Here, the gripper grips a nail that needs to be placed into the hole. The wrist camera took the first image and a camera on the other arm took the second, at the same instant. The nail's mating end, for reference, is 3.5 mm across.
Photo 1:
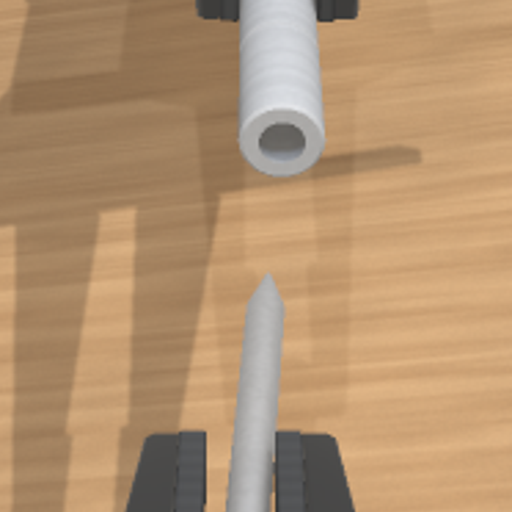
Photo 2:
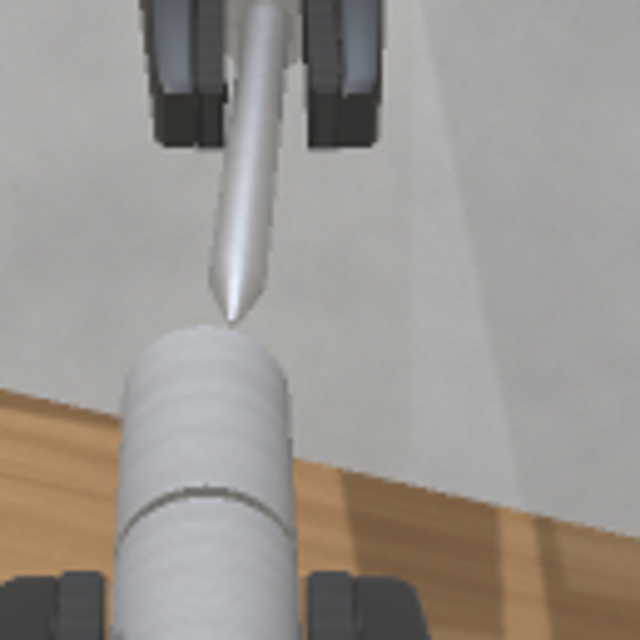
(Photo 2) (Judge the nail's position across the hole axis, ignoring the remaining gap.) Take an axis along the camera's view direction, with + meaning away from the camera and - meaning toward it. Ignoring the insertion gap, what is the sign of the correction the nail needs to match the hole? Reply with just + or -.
-
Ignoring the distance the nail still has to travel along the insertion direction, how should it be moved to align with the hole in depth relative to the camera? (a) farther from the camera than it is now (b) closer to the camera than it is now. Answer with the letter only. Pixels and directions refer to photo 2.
b
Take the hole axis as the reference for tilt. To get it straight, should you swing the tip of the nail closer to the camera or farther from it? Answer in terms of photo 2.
closer
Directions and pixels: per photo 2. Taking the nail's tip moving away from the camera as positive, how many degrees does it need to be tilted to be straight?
-2°
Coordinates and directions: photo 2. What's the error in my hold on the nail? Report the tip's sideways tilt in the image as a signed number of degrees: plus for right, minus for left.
-4°
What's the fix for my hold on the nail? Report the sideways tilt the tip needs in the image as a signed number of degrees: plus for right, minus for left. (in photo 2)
4°
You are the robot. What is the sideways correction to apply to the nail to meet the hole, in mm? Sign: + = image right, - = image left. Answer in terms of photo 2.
-1.5 mm
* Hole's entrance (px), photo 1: (282, 142)
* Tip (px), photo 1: (268, 275)
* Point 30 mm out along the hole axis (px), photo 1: (289, 334)
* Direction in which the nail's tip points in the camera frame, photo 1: [0.05, -0.58, 0.81]
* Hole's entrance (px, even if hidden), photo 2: (205, 395)
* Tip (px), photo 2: (232, 324)
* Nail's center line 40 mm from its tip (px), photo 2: (263, 45)
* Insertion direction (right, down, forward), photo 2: [0.00, 0.45, -0.89]
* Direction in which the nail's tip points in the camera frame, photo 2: [-0.06, 0.47, -0.88]
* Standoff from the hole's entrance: 16.1 mm
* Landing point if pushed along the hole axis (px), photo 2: (234, 465)
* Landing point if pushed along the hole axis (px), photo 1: (266, 178)
